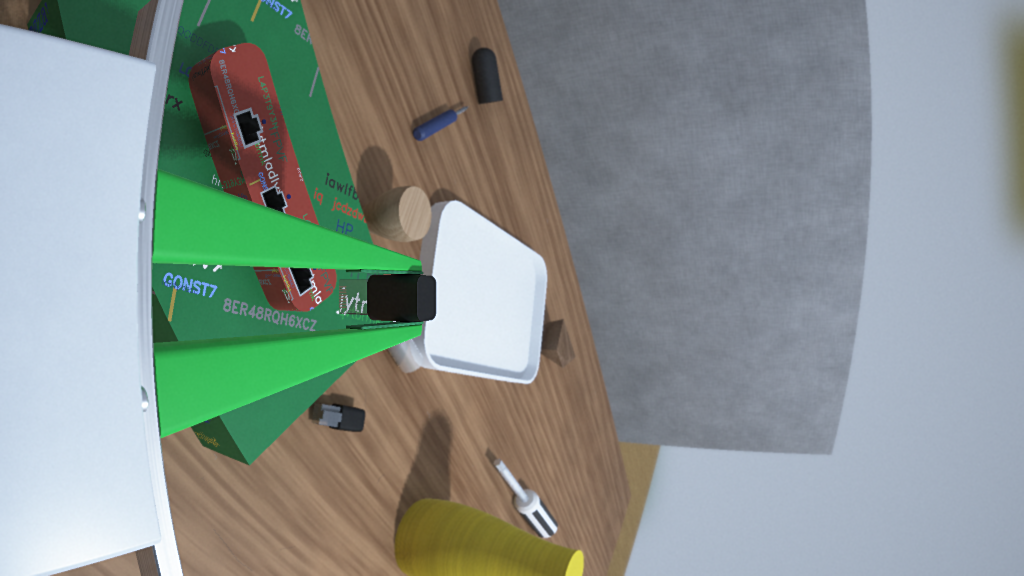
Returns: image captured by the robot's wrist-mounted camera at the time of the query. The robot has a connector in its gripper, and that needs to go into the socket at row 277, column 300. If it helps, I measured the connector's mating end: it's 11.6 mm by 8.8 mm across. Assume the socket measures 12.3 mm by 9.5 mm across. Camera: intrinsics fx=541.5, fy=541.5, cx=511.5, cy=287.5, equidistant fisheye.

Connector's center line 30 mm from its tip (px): (413, 298)
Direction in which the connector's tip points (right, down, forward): [-0.90, -0.01, 0.44]
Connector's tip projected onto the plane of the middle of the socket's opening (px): (275, 295)

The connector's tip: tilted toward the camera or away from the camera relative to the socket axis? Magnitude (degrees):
Toward, 1°

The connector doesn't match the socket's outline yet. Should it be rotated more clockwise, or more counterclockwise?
It should be rotated more counterclockwise.

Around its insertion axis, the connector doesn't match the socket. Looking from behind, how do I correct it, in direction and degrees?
Counter-clockwise by 29°

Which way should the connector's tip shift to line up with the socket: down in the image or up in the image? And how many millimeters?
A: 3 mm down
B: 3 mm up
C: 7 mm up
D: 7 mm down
C

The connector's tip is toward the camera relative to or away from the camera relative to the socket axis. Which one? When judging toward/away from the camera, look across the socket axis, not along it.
Toward

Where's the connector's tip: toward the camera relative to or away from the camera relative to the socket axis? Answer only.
Toward
